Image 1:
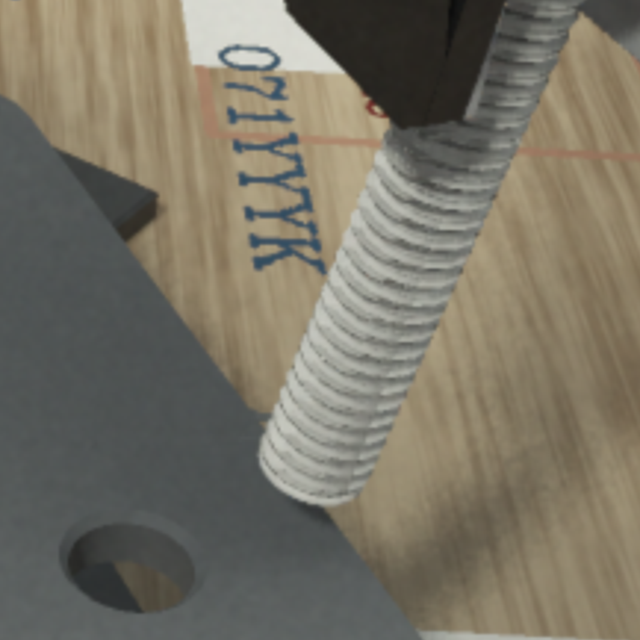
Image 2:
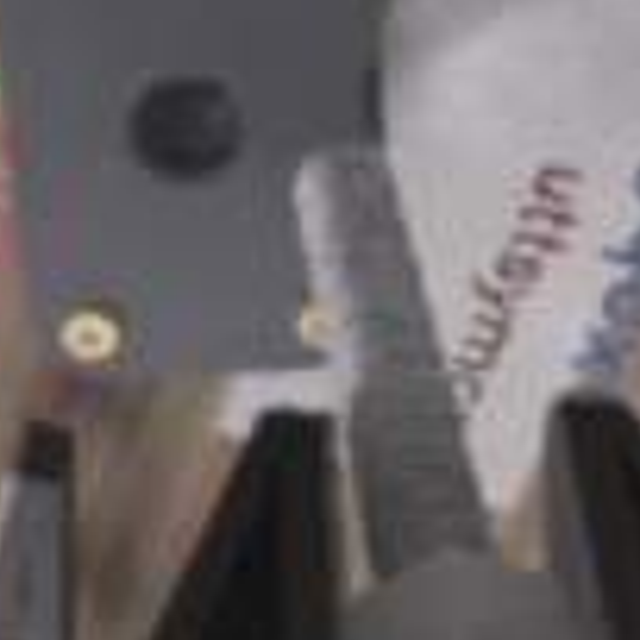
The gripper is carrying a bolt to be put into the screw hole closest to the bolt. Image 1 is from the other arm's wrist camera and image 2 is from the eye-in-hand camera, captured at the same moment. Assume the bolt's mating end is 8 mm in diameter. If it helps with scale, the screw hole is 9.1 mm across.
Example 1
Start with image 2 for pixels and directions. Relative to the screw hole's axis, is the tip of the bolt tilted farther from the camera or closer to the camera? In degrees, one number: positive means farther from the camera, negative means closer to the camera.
-4
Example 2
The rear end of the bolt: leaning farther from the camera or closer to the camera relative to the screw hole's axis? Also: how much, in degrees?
Farther, 4°
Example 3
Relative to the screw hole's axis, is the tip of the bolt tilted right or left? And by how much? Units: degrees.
Left, 6°
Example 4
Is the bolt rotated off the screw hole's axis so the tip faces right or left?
Left
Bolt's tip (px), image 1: [310, 469]
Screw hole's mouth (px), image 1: [132, 559]
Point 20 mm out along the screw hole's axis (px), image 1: [170, 340]
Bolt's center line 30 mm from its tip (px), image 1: [459, 120]
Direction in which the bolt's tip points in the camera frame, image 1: [-0.15, 0.72, 0.67]
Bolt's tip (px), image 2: [343, 181]
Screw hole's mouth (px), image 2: [189, 130]
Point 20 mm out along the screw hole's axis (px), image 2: [179, 265]
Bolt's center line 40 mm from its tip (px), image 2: [433, 557]
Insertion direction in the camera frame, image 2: [-0.02, -0.41, 0.91]
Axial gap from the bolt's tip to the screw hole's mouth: 7 mm
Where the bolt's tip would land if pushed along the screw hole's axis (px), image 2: [340, 139]
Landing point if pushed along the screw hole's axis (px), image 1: [294, 537]
